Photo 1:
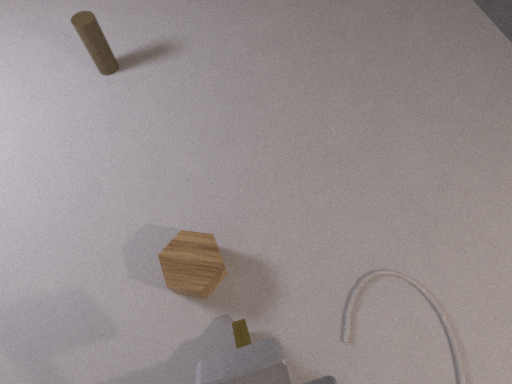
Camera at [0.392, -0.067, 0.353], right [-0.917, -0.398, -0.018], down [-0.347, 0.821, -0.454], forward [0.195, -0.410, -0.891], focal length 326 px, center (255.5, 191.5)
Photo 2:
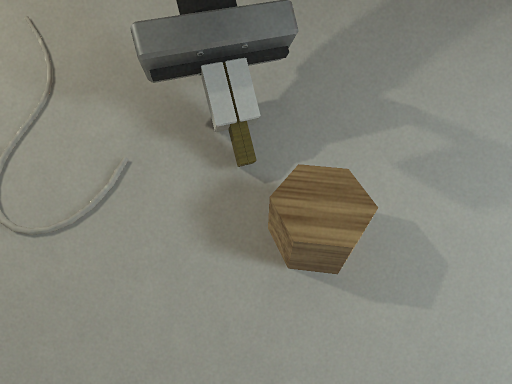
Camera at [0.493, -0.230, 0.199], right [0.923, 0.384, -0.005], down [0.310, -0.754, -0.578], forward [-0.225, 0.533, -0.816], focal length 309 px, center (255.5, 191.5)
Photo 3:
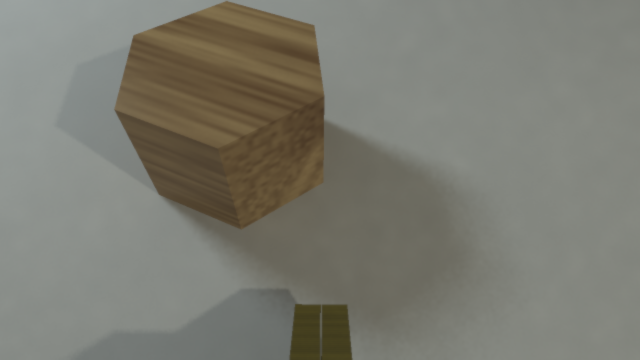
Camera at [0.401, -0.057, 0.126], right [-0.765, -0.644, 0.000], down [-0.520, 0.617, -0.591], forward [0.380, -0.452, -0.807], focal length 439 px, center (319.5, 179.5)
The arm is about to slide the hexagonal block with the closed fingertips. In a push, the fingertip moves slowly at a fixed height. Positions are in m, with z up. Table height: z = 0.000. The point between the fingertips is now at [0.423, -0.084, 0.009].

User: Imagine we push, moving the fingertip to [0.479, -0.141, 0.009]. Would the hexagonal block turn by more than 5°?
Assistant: Yes.
